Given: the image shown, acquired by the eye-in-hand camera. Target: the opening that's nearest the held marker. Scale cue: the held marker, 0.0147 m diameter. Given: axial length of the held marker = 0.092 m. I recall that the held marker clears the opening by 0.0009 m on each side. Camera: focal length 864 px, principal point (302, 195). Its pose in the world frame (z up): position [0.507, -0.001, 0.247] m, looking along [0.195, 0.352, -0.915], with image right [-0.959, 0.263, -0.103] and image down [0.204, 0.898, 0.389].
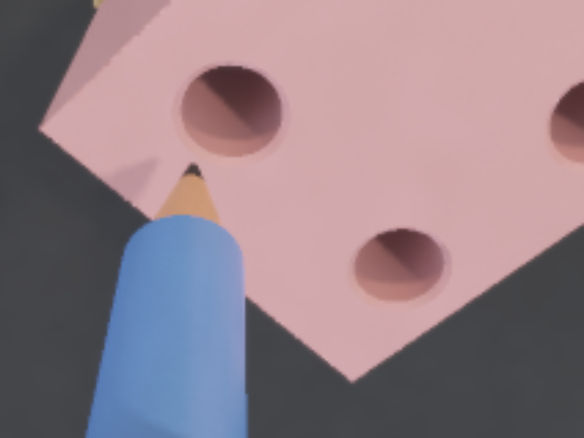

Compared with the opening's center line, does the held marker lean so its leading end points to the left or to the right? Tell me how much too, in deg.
left, 2 deg
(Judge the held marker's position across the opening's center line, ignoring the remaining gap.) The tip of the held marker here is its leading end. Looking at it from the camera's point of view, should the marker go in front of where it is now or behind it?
front
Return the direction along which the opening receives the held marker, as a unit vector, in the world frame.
[0.09, -0.18, -0.98]
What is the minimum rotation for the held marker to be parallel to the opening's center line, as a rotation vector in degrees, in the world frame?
[-1, 2, 0]
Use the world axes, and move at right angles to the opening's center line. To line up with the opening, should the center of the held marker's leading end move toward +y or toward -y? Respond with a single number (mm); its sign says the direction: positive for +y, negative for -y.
0.0
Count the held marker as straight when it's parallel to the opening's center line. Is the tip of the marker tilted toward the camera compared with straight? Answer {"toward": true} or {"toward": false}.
{"toward": false}
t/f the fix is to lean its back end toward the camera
false
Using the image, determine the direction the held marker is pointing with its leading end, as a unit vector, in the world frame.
[0.13, -0.16, -0.98]
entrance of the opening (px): (231, 116)
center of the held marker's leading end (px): (193, 167)
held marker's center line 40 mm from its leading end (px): (176, 343)
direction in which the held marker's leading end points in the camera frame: [-0.06, -0.50, 0.86]
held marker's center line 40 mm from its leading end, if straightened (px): (165, 351)
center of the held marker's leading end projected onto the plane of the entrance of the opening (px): (199, 124)
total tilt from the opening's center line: 2 deg
